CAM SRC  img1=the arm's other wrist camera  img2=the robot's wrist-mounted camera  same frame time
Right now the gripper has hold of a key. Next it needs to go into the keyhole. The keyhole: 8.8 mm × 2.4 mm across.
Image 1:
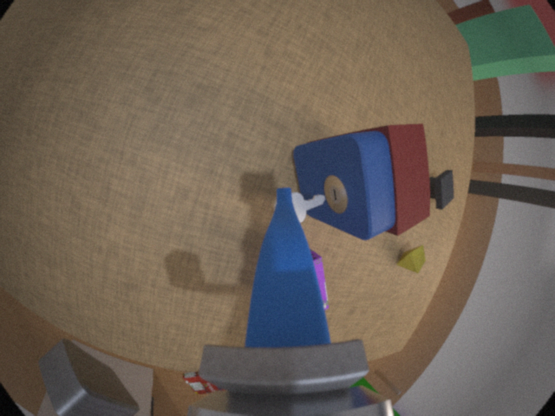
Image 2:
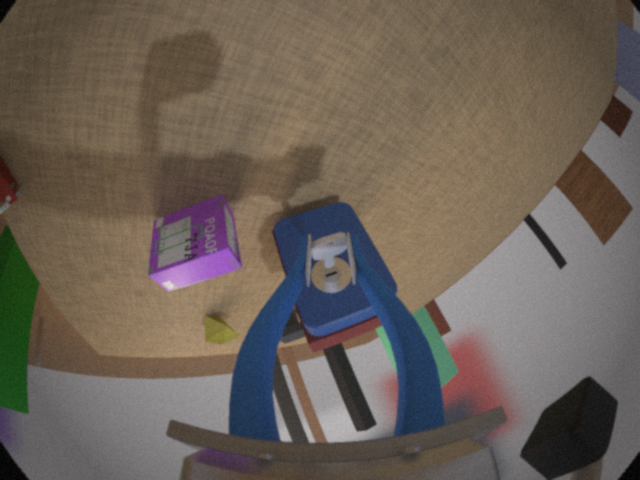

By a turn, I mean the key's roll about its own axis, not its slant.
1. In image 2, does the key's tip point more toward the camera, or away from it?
Away
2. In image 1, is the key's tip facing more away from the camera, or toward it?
Away
